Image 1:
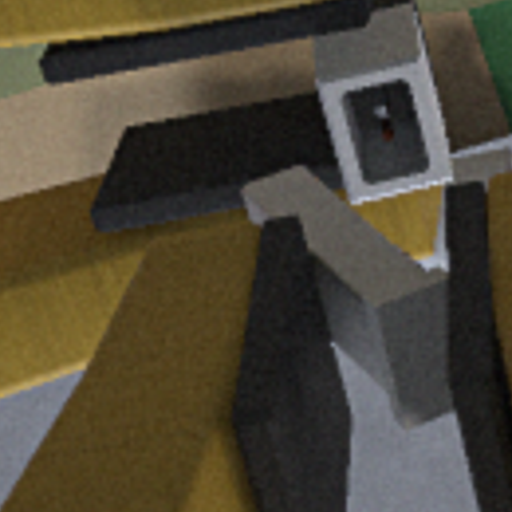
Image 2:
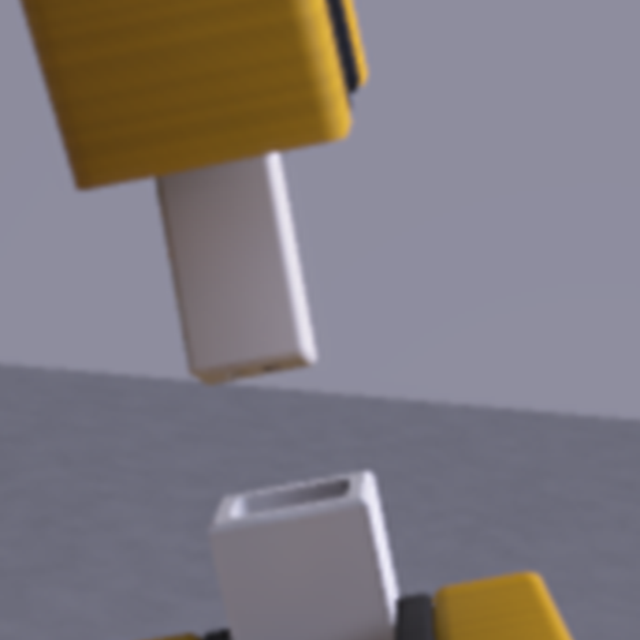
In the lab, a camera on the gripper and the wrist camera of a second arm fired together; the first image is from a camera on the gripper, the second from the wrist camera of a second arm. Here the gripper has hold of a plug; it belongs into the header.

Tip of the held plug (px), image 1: [283, 219]
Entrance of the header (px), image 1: [385, 132]
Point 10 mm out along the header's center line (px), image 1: [393, 190]
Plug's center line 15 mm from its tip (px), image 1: [366, 296]
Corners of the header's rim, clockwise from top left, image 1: [338, 93], [407, 76], [432, 170], [364, 186]
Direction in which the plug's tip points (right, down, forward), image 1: [-0.49, -0.33, 0.81]
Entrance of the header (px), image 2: [291, 497]
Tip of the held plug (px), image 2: [254, 371]
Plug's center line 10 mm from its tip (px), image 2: [224, 205]
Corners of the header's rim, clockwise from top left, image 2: [236, 498], [350, 477], [347, 496], [229, 518]
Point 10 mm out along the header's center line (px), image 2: [257, 343]
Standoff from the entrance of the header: 9.7 mm
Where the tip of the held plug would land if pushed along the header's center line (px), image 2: [288, 528]
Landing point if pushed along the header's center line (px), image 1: [282, 161]
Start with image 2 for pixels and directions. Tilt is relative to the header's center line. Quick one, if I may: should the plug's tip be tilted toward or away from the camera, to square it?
Away
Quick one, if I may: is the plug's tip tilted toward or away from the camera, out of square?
Toward
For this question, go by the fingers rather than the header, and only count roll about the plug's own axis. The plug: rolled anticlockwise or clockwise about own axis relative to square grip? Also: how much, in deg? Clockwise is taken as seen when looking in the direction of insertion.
0.2° anticlockwise
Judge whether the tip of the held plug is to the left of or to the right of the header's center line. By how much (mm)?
0.6 mm left
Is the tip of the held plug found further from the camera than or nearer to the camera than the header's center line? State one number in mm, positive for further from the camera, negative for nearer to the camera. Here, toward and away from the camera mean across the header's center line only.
-7.7
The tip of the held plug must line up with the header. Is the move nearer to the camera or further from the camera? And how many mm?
7.7 mm further
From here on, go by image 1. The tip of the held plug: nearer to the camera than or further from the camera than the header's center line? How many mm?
1.8 mm further
